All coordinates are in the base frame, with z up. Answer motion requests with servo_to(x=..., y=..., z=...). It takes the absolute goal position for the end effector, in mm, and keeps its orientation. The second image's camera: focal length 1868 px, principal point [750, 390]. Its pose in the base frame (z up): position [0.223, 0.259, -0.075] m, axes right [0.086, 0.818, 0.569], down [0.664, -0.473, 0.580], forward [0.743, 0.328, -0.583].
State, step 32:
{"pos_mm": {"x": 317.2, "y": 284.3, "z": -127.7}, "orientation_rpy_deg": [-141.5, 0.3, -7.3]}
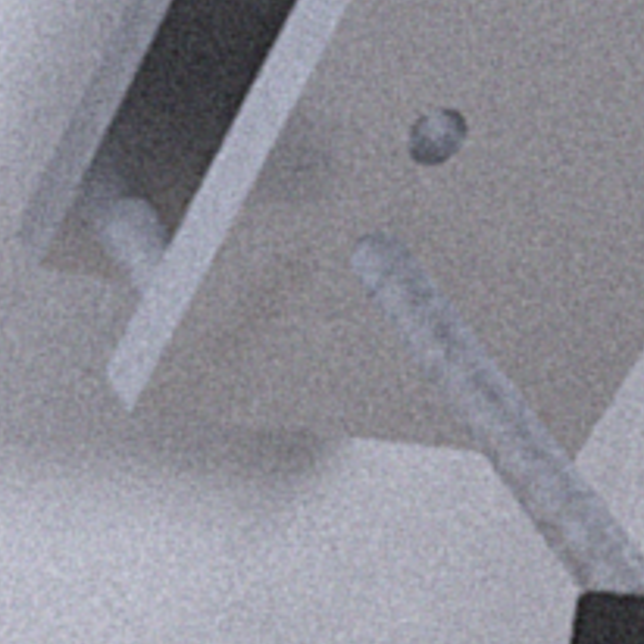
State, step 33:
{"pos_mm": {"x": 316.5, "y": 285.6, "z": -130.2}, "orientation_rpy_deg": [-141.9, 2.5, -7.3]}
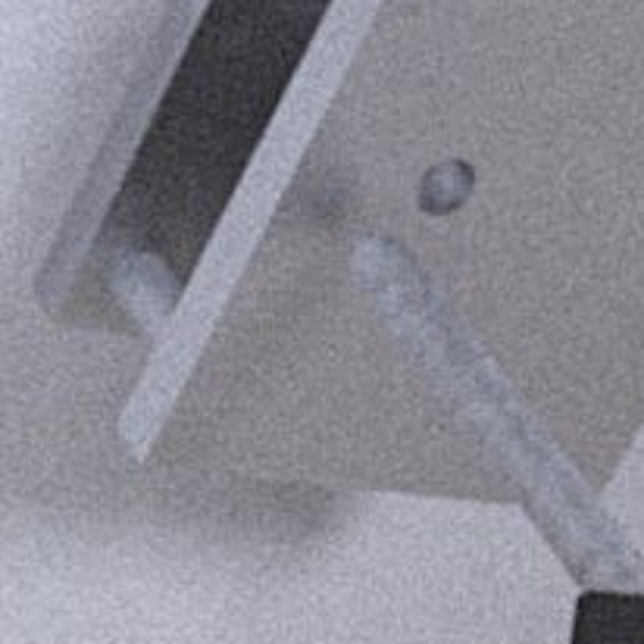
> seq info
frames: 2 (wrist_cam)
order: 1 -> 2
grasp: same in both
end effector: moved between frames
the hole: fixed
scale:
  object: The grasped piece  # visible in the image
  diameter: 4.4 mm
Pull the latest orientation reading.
[-141.9, 2.5, -7.3]
